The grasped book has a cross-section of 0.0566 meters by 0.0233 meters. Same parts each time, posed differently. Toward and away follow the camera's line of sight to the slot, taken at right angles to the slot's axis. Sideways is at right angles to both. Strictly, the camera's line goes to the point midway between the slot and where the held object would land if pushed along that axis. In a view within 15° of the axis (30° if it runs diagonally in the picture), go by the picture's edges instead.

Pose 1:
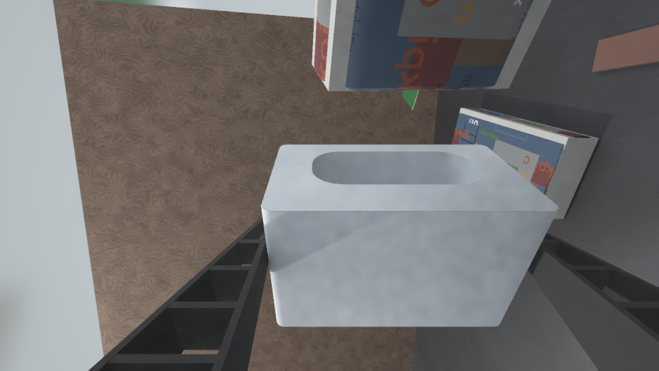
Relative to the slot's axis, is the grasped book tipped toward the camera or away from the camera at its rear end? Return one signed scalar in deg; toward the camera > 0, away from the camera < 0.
6.9
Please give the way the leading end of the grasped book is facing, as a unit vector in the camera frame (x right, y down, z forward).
[-0.08, 0.77, 0.64]

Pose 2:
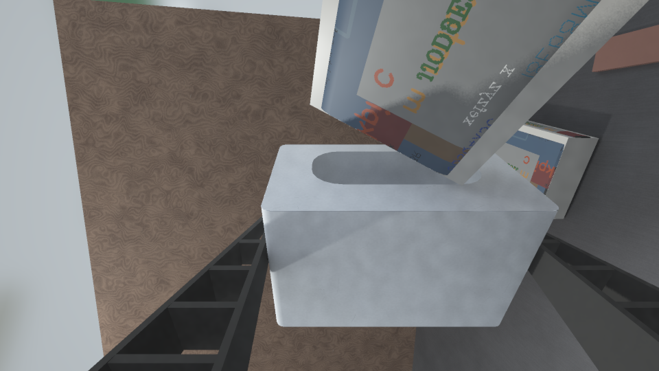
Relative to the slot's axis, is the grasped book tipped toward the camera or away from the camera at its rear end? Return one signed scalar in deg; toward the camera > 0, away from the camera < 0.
24.6
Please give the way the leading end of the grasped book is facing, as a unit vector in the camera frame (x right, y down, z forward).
[-0.13, 0.52, 0.85]

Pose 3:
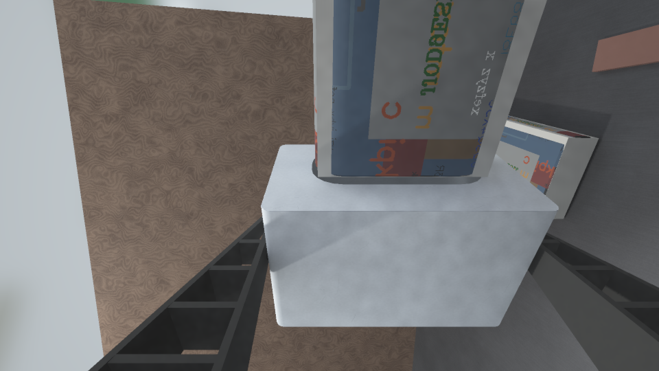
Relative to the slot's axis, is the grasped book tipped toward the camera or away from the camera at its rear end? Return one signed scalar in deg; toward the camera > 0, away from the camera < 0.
0.0
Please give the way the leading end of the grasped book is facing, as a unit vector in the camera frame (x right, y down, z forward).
[0.00, 0.85, 0.52]

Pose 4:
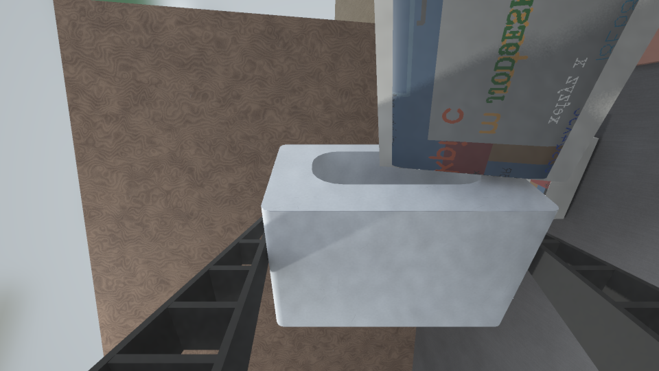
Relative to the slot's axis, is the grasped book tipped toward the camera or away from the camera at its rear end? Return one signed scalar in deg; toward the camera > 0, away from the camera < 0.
16.2
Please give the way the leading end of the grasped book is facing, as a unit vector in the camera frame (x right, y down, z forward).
[0.16, 0.69, 0.70]

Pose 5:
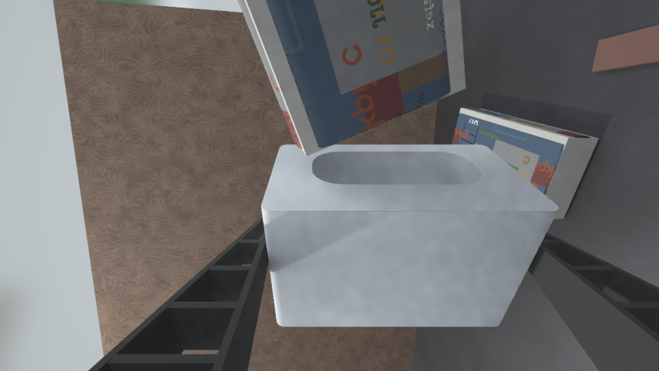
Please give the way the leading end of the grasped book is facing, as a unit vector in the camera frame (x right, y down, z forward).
[0.31, 0.81, 0.50]

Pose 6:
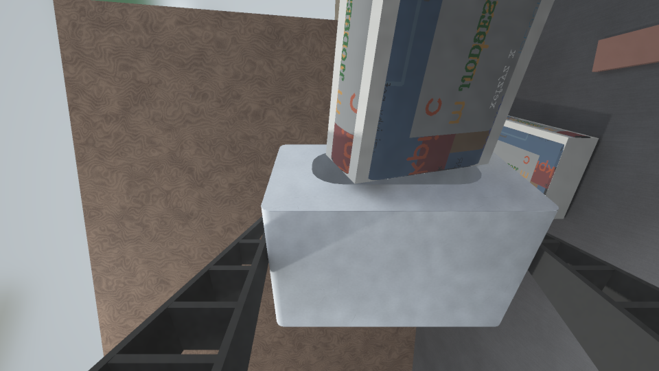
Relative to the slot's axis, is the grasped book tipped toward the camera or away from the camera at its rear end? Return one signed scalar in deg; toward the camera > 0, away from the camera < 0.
-2.1
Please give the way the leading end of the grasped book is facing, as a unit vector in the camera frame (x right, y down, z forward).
[-0.08, 0.86, 0.51]

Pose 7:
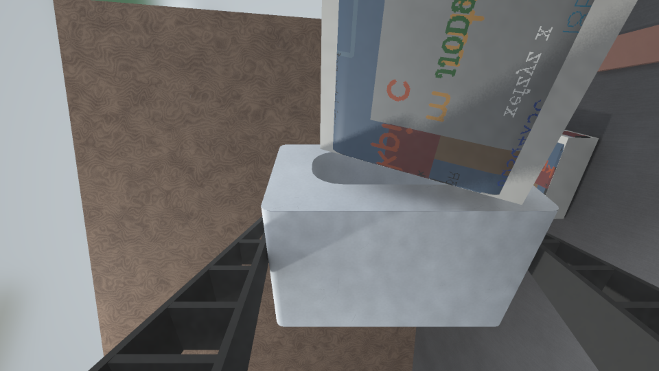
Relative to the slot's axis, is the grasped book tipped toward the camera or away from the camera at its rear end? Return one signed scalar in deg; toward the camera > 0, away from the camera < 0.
5.5
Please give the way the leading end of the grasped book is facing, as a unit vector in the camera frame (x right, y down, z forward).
[-0.02, 0.79, 0.61]

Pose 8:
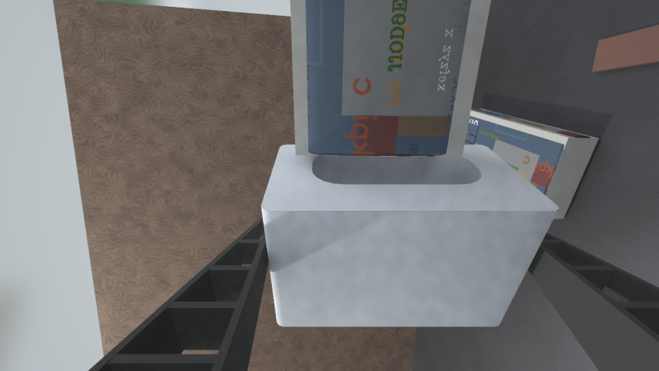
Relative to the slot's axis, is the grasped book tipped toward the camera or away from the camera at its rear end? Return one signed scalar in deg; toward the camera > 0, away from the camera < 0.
-9.3
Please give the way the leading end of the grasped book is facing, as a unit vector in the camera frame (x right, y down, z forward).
[0.00, 0.93, 0.37]
